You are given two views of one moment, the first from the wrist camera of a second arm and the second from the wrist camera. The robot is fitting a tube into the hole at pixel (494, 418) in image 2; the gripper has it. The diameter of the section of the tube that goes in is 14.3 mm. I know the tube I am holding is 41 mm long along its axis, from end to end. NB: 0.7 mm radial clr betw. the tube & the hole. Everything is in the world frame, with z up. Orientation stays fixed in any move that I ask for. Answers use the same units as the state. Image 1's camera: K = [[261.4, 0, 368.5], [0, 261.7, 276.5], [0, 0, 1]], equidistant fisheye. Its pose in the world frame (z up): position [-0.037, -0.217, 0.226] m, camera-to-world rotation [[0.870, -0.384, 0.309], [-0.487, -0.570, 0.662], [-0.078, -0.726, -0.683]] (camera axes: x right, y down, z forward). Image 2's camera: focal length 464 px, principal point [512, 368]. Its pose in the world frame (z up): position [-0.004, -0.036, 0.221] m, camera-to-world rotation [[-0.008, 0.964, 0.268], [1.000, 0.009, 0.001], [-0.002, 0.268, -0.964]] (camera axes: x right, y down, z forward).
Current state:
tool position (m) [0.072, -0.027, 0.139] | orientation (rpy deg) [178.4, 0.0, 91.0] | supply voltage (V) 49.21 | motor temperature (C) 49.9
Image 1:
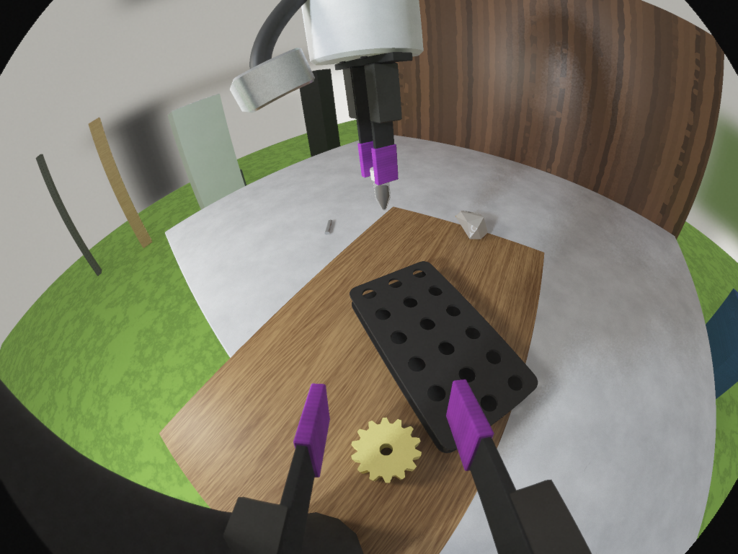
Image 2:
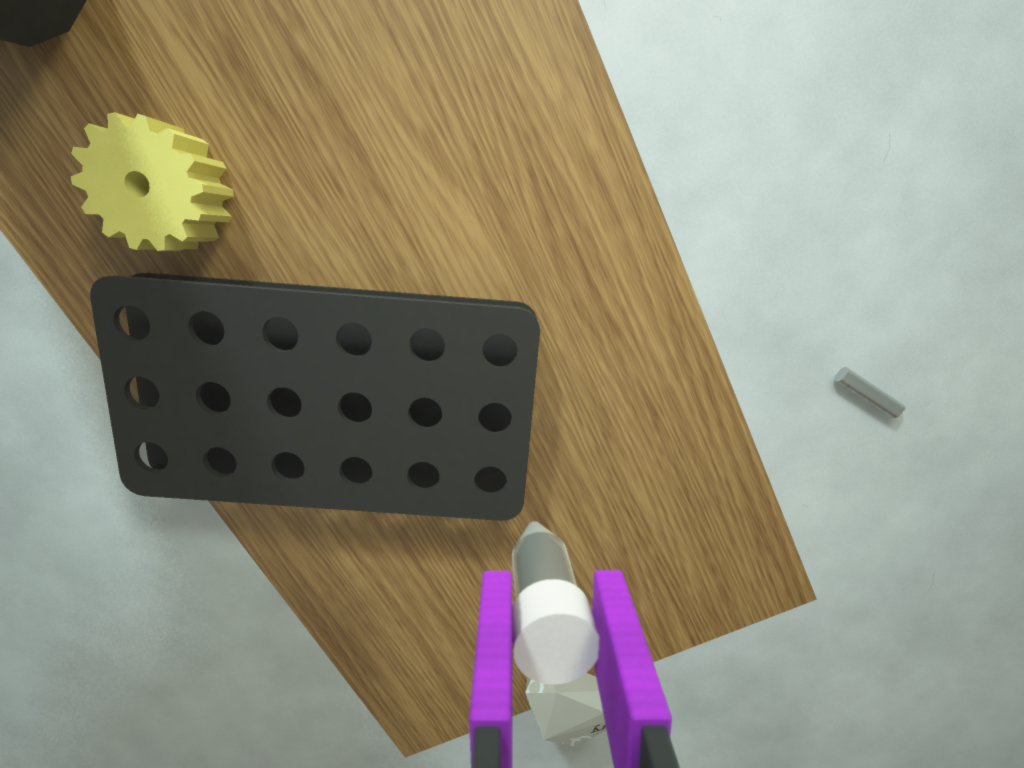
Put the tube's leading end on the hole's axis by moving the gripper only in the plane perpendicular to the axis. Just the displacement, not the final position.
[0.002, -0.014, 0.000]

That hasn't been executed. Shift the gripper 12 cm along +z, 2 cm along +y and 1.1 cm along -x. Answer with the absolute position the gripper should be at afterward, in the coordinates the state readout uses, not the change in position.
[0.061, -0.007, 0.259]
